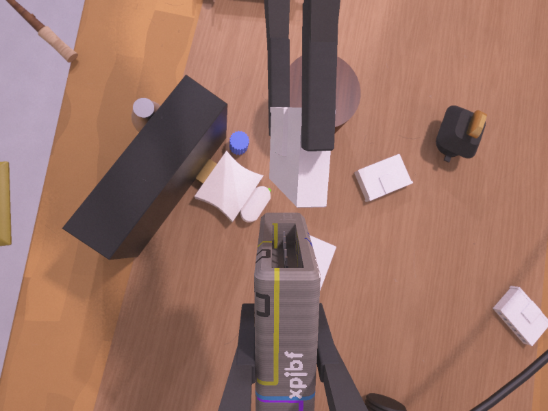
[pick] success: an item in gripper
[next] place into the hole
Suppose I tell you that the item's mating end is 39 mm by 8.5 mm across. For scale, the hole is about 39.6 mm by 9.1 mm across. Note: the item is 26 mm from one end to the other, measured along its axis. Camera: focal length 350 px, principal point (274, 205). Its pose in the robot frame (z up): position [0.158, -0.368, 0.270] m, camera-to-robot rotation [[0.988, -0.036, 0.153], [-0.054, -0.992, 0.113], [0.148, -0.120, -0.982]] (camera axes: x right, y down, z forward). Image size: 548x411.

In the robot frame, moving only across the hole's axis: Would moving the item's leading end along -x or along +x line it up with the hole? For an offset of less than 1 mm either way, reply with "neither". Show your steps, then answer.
Move right ≈ -2.3 mm, along [0.98, -0.08, 0.19]
Move farther from the camera ≈ -1.5 mm, along [0.20, 0.37, -0.91]
x: -2.3 × 0.98 + -1.5 × 0.2 = -2.6 mm
=> -x

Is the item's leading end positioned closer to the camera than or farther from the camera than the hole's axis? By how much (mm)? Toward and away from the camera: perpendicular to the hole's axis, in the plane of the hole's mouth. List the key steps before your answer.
Leading end at (293, 191), hole at (285, 241)
Gap along the axis ≈ 17.2 mm
Pushed straight in, it lands at (292, 240)
Its miss has a component of 1.6 px farther from the camera
Scale that way ≈ 1.08 px/mm
Offset = 1.6 / 1.08 = 1.5 mm
=> Farther, 1.5 mm

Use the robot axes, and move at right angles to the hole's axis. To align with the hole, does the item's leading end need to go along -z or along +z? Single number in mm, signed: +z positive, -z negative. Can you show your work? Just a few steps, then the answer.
Move right ≈ -2.3 mm, along [0.98, -0.08, 0.19]
Move farther from the camera ≈ -1.5 mm, along [0.20, 0.37, -0.91]
z: -2.3 × 0.19 + -1.5 × -0.91 = 0.9 mm
=> +0.9

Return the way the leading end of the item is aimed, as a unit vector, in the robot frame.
[-0.03, -0.92, -0.39]

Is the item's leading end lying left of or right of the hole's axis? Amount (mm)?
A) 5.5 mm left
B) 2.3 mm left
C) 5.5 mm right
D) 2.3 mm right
D

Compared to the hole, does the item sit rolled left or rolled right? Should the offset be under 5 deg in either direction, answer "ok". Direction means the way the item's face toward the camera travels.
Right

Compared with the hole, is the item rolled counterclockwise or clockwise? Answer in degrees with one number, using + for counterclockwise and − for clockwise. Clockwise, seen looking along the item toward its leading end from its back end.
+12

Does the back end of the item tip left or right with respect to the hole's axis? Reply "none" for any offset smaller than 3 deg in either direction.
none

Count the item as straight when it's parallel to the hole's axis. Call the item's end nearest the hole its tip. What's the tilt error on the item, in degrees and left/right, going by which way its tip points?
2° left

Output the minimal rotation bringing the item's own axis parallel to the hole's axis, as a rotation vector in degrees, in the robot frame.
[0, -1, 1]

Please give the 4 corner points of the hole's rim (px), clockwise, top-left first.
(272, 223), (295, 223), (303, 267), (271, 267)

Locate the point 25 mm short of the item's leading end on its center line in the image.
(297, 111)

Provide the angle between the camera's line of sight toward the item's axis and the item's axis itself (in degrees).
77 deg

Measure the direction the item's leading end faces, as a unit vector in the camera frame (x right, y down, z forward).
[-0.03, 0.96, 0.27]

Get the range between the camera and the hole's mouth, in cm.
11.8 cm
